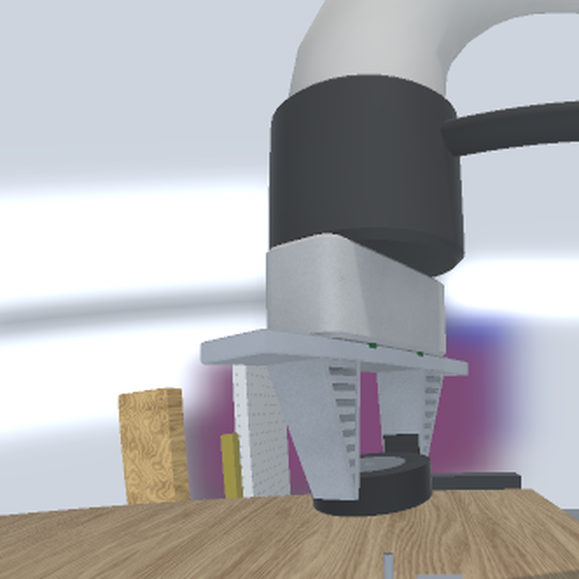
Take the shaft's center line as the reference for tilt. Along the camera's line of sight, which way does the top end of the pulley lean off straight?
Toward the camera
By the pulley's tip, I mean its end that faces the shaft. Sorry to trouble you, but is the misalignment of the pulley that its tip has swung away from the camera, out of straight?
Yes
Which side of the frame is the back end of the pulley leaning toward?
Left
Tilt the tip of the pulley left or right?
Left
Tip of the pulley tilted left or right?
Right
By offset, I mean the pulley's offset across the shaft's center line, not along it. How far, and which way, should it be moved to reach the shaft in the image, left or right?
4.7 mm right
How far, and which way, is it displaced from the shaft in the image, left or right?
4.7 mm left
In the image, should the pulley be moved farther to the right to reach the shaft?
Yes
